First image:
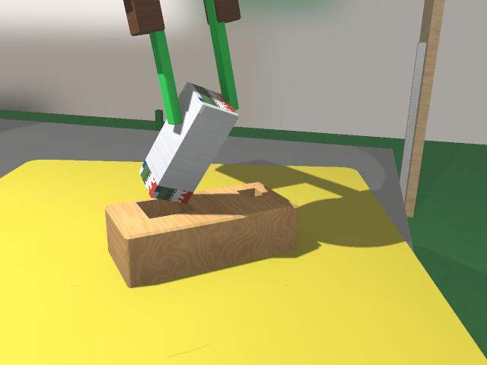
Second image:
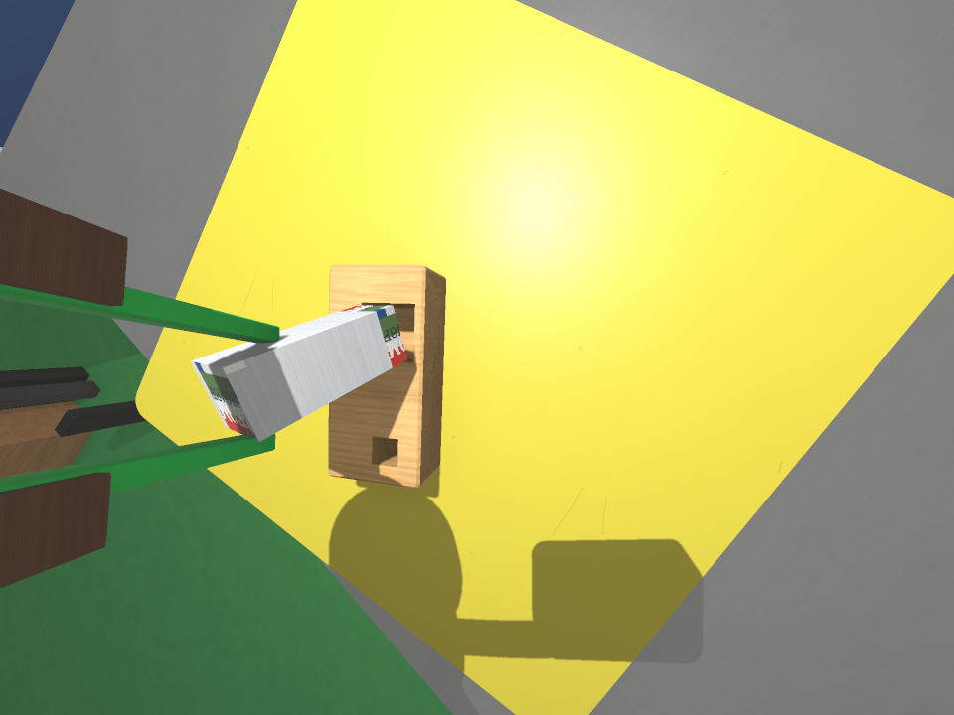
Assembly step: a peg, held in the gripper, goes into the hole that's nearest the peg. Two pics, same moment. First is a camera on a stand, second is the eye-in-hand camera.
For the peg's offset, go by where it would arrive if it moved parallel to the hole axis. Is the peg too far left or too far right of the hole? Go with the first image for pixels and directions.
left
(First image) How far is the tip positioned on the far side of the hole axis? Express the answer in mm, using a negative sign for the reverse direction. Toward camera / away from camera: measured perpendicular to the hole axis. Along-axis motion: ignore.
+4
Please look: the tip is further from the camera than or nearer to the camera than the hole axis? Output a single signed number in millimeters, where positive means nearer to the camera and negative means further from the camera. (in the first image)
-4
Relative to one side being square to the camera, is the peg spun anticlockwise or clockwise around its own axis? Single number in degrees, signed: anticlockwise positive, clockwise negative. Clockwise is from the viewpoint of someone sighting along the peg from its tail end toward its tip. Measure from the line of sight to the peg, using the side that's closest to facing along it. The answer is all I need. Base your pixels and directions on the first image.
+35
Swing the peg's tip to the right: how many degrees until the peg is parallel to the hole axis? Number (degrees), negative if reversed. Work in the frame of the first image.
+27
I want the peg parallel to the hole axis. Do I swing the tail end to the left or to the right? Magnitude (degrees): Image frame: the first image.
27° left
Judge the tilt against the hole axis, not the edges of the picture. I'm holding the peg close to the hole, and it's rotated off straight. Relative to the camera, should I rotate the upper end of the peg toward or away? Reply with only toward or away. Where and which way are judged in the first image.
away
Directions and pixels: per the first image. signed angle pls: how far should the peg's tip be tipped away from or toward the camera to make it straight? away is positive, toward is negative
-14°
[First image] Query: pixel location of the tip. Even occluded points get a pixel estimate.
[162, 187]
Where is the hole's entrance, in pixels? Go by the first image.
[165, 206]
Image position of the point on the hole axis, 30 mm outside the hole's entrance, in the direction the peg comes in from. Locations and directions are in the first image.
[163, 168]
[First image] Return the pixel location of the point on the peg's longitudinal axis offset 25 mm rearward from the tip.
[177, 161]
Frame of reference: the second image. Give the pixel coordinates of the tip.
[381, 332]
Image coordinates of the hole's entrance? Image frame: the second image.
[387, 332]
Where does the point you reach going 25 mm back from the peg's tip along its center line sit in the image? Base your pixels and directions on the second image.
[343, 348]
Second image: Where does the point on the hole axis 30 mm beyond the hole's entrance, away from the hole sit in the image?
[358, 331]
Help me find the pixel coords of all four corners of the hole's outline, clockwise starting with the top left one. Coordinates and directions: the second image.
[361, 302], [415, 303], [413, 363], [360, 359]
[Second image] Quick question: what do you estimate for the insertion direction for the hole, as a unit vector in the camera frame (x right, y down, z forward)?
[0.21, -0.07, 0.98]
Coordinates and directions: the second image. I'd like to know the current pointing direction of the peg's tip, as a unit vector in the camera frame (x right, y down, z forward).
[0.53, -0.40, 0.75]
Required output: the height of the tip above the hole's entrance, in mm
14
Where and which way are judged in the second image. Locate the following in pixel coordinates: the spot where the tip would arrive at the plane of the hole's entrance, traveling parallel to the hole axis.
[393, 332]
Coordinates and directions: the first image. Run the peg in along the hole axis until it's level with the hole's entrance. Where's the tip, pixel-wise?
[163, 204]
